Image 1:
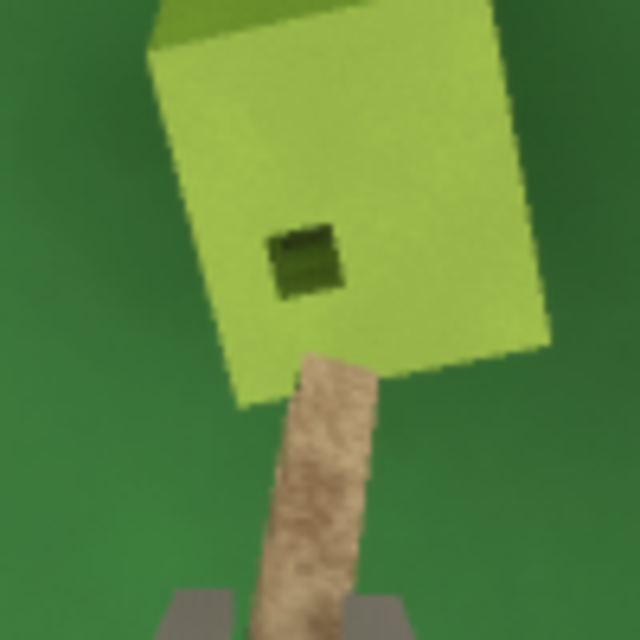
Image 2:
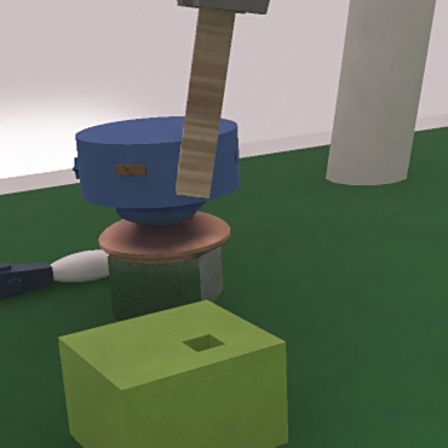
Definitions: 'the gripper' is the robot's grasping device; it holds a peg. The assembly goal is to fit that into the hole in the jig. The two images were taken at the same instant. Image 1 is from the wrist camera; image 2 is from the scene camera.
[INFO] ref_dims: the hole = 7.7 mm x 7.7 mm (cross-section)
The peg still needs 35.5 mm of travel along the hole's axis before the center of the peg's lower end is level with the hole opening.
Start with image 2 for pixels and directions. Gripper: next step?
Swing the peg's tail end 11° left, pivoting on its leading end. Roll it 28° counterclockwise, as seen from its tail end. Move the peg 3.1 mm to the near side. Then guide it straight in.

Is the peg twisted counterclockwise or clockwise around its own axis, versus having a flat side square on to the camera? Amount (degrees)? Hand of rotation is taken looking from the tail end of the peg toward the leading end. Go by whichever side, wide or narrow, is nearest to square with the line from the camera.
3° counterclockwise

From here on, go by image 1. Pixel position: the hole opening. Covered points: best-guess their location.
(305, 262)

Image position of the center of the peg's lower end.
(332, 390)

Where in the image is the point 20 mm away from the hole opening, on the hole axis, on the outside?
(303, 327)

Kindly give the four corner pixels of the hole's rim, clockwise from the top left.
(263, 236), (331, 222), (345, 286), (279, 300)

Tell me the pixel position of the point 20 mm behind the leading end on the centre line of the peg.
(314, 513)

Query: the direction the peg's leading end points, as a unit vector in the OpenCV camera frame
[0.09, -0.63, 0.77]

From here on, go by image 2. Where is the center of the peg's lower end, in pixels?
(192, 192)

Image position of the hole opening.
(203, 342)

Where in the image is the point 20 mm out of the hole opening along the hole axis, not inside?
(198, 262)

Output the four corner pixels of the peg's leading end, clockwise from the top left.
(175, 186), (207, 190), (209, 199), (175, 194)

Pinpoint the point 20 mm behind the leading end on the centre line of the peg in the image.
(204, 103)

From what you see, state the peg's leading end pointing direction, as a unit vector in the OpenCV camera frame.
[-0.15, 0.92, 0.36]

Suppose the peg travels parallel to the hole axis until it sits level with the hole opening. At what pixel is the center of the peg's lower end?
(201, 338)

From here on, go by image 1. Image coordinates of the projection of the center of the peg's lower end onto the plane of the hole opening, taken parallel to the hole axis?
(332, 265)
